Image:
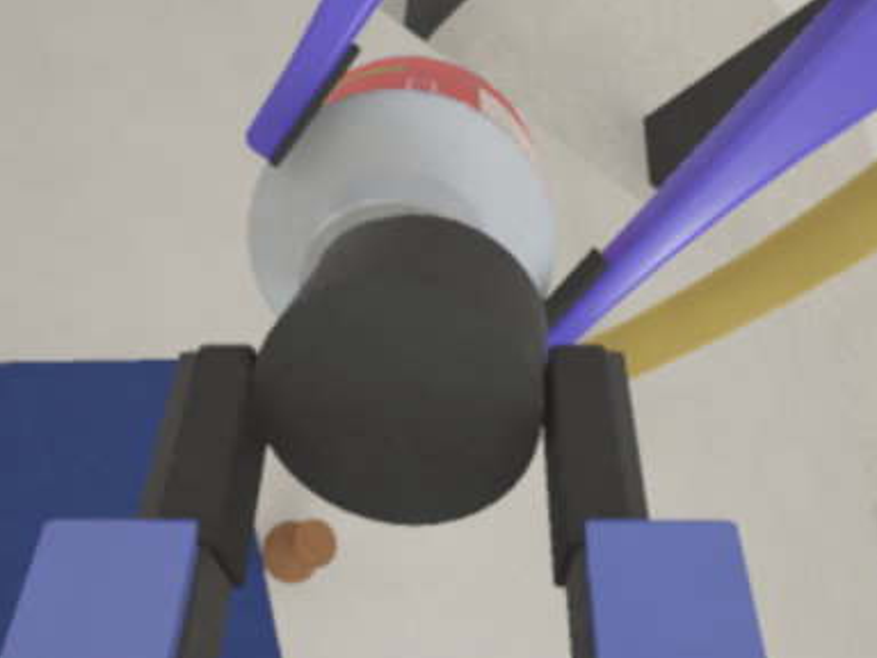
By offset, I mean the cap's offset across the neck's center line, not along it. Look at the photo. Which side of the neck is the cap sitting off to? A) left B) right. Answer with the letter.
B

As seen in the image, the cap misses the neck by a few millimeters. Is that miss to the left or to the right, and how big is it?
To the right, 6.5 mm

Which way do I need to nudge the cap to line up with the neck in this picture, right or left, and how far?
Left, 6.5 mm

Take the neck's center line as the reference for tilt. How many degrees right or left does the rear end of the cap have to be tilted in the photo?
7° right.

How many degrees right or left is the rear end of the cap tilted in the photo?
7° left.

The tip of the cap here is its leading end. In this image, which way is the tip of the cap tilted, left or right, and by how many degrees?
Right, 7 degrees
